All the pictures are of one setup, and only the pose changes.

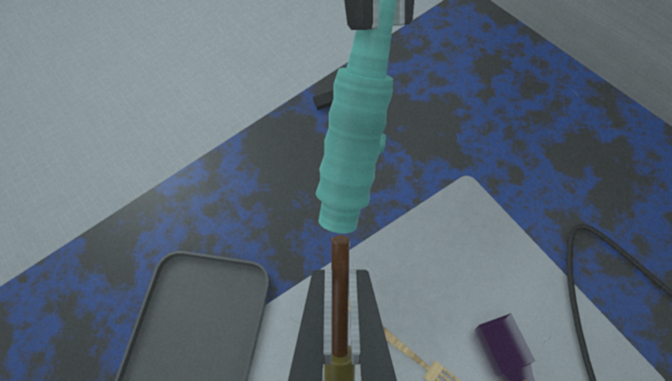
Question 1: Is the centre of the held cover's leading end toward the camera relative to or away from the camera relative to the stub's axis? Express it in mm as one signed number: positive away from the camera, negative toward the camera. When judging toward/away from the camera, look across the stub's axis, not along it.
-5.6
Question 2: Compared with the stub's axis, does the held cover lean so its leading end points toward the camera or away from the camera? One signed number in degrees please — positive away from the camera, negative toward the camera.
-1
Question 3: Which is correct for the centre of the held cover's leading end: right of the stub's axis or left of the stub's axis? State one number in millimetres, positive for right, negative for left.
-1.0

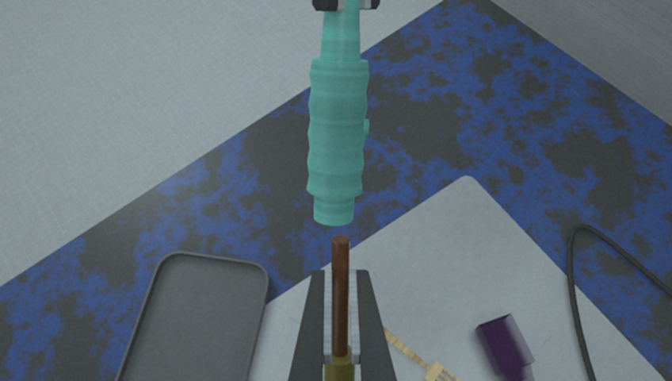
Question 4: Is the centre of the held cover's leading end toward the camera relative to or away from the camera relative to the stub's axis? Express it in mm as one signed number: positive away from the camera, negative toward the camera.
-8.1
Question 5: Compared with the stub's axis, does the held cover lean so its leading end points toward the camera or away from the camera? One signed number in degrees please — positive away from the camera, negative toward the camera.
-4
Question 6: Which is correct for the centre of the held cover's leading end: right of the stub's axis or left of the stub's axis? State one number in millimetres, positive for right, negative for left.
-2.3

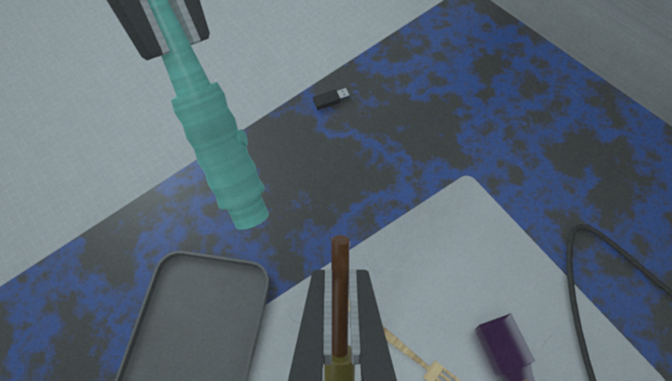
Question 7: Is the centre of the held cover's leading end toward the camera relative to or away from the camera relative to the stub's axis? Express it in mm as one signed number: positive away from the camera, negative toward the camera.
11.0
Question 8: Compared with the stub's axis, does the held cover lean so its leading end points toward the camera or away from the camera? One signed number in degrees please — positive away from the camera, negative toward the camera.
-5
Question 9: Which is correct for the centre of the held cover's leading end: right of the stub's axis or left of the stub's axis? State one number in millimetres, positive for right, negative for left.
-29.8

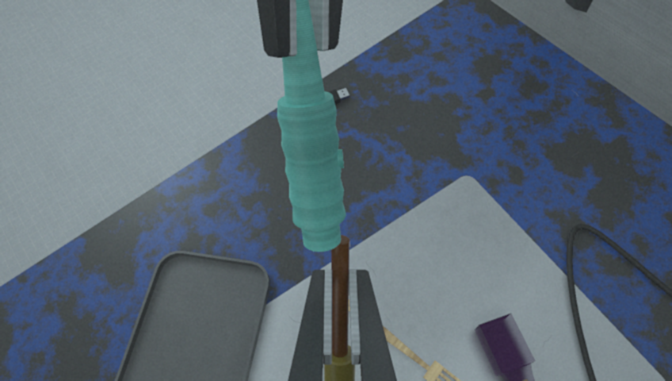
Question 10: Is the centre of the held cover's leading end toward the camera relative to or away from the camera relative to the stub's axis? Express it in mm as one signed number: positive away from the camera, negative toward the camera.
-4.7
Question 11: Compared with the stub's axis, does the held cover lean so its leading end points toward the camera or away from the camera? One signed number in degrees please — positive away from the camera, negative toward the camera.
4
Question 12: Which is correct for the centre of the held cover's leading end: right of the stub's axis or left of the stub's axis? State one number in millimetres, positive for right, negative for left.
-6.0

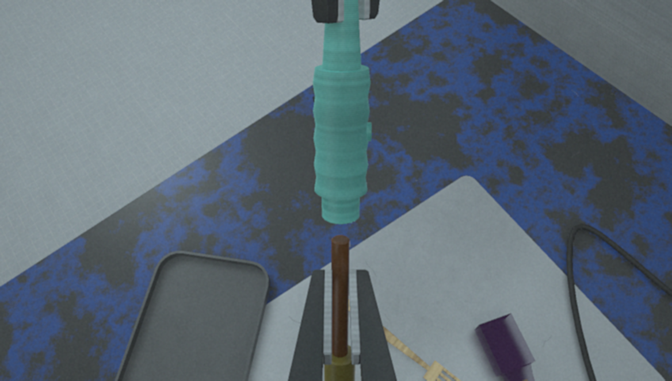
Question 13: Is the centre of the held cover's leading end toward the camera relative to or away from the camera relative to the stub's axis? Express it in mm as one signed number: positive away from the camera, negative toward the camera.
0.0
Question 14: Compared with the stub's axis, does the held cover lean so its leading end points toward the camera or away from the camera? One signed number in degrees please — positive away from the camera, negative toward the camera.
0
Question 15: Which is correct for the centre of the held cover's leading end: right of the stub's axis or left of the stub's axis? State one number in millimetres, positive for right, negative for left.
0.0

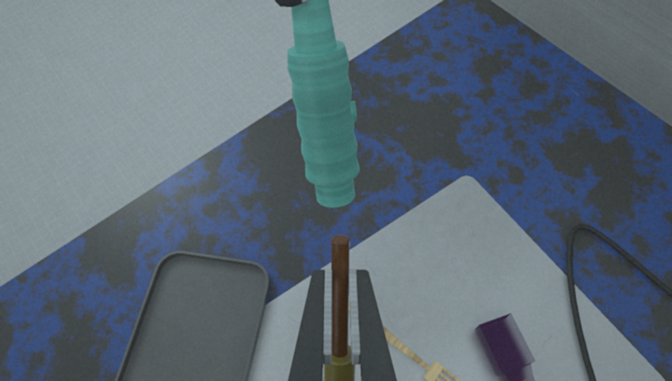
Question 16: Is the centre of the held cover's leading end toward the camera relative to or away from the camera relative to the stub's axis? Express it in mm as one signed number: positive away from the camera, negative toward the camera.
-1.7
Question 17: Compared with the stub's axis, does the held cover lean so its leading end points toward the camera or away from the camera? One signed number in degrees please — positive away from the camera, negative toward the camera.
8
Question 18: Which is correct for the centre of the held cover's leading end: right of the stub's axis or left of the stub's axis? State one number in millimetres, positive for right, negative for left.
-1.5

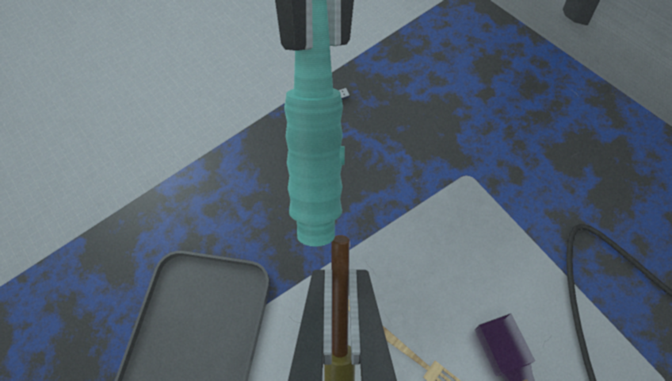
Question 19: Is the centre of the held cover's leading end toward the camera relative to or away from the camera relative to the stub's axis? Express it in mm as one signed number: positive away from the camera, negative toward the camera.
-2.6
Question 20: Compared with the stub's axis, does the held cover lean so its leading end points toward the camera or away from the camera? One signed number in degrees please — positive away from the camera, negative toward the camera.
2
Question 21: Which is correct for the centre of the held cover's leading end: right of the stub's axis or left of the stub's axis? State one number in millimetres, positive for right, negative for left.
-8.1

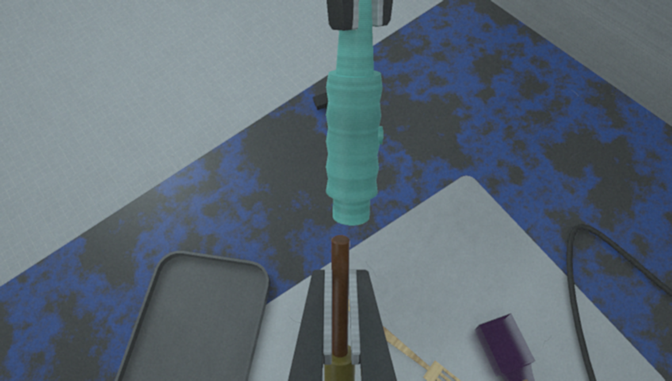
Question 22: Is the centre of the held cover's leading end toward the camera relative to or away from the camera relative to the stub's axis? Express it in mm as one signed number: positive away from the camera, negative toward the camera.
3.2
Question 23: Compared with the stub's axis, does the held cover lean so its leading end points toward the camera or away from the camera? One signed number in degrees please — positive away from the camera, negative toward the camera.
-1
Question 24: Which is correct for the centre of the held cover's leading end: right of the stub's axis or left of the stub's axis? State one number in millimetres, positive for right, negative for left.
3.5
